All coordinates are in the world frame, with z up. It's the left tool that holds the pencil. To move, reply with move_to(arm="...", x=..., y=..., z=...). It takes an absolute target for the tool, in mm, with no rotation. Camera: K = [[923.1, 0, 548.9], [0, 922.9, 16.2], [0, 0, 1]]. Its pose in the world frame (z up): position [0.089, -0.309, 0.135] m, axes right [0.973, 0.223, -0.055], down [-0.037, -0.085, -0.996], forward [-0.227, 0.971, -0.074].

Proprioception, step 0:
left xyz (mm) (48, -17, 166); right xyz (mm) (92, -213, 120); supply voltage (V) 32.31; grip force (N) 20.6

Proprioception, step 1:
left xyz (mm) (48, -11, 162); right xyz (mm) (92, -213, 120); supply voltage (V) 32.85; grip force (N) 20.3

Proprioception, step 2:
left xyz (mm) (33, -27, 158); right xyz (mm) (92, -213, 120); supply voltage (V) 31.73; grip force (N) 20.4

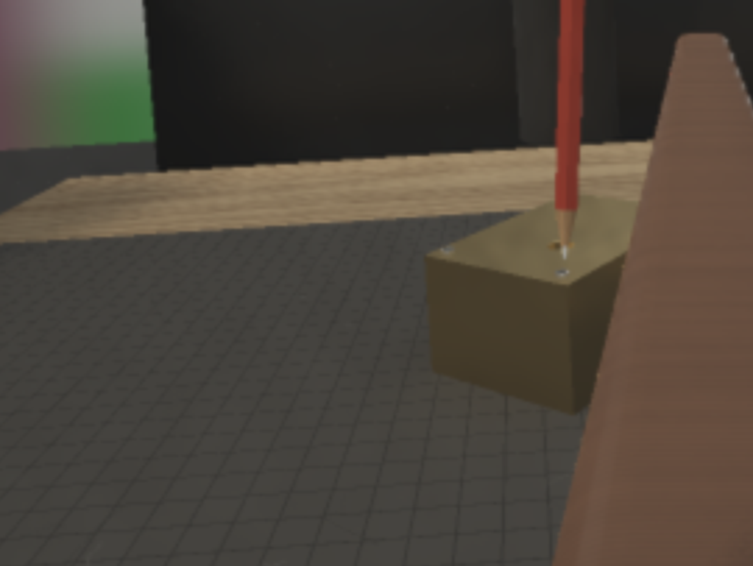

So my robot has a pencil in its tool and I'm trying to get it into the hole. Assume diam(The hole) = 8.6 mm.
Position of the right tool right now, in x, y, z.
(92, -213, 120)
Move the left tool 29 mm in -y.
move_to(arm="left", x=33, y=-56, z=158)
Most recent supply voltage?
31.73 V
